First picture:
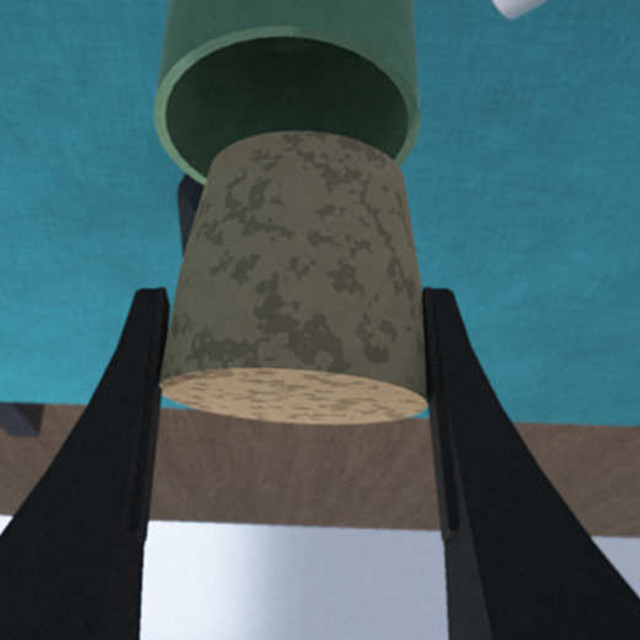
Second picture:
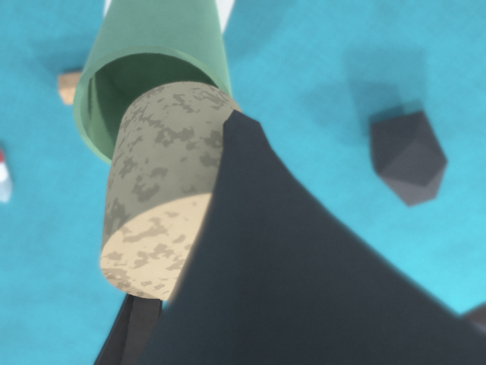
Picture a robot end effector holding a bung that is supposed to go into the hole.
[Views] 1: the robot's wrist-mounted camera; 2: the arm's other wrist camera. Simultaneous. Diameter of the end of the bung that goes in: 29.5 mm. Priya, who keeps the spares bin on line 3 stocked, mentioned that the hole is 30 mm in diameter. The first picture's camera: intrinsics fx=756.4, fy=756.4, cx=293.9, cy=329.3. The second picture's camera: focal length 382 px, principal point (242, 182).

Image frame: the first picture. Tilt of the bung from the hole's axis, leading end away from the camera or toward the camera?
toward

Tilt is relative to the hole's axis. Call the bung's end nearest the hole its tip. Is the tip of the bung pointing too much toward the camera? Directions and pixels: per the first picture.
Yes
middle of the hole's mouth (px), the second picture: (156, 121)
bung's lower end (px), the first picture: (306, 183)
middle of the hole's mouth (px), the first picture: (286, 130)
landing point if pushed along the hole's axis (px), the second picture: (184, 121)

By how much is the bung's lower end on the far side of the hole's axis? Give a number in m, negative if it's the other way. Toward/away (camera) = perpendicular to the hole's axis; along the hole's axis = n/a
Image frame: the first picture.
0.0049

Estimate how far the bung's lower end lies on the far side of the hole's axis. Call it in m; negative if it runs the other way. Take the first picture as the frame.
0.0049
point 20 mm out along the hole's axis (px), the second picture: (150, 188)
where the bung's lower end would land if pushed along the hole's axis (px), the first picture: (307, 156)
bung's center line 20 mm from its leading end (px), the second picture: (198, 213)
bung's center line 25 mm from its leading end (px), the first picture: (294, 373)
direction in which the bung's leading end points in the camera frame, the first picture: [0.06, -0.96, 0.28]
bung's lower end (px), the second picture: (184, 133)
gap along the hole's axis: 0.0043 m

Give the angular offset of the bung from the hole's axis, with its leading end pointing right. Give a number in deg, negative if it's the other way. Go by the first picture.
2

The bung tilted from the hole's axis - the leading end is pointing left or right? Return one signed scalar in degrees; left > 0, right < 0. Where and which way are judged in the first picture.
-2
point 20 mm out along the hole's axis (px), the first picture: (281, 269)

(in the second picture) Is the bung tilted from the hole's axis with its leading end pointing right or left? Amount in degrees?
left, 8 degrees

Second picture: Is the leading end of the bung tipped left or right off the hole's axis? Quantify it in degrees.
left, 8 degrees
